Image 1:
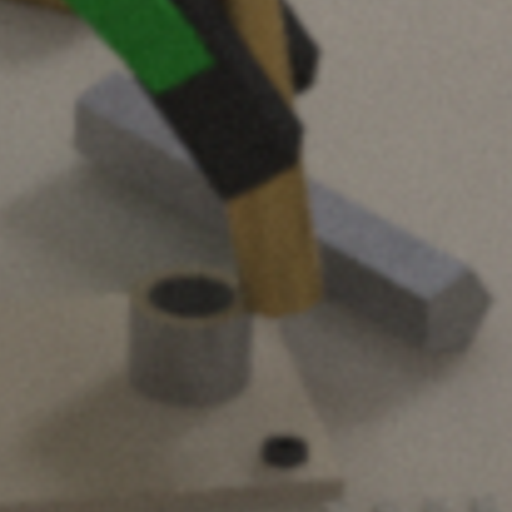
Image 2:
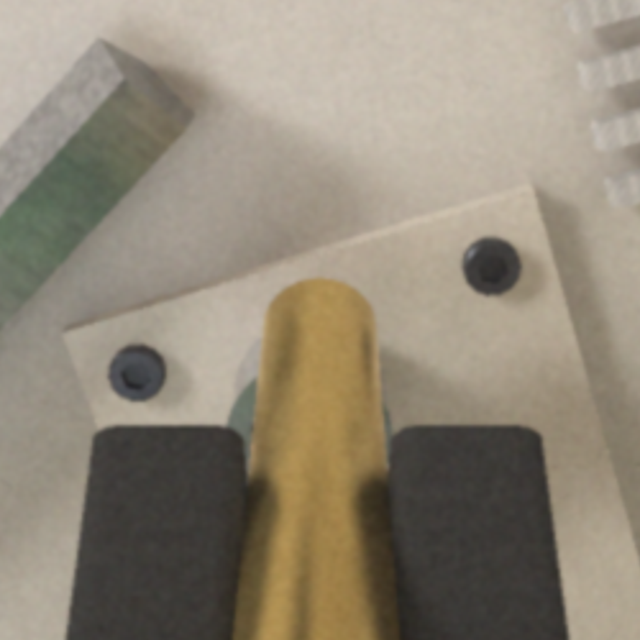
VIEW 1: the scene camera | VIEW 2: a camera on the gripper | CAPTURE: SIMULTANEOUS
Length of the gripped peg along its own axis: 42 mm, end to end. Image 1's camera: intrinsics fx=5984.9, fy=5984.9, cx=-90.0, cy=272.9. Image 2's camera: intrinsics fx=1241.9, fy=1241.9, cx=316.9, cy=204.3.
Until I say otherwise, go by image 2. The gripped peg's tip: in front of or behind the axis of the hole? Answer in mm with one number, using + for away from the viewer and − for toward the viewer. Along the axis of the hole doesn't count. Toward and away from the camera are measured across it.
-10.2

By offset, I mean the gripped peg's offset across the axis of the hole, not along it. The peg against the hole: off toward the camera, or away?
toward the camera

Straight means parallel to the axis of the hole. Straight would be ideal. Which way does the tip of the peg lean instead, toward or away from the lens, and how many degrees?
Toward the lens, 10.2°

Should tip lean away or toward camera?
away

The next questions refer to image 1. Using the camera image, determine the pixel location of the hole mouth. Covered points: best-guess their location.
(191, 296)

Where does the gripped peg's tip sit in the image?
(282, 297)

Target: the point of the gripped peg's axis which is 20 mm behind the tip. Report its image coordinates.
(257, 137)

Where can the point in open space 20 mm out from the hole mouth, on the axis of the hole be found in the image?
(197, 136)

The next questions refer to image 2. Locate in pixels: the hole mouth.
(309, 438)

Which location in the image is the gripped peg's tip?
(319, 328)

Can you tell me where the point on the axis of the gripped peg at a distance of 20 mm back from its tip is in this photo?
(318, 478)

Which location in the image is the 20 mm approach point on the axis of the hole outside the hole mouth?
(305, 561)

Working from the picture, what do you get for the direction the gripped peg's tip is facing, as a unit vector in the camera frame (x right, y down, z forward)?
[0.01, -0.41, 0.91]

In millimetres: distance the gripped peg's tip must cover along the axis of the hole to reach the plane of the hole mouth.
1.3 mm

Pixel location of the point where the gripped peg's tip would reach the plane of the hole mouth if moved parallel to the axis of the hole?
(319, 323)

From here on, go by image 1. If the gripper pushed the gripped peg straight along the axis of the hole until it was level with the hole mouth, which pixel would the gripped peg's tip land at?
(282, 307)

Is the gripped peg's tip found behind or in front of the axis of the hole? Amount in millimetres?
1.7 mm in front

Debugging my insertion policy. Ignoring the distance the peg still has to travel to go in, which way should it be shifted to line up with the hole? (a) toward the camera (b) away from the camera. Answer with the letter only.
b
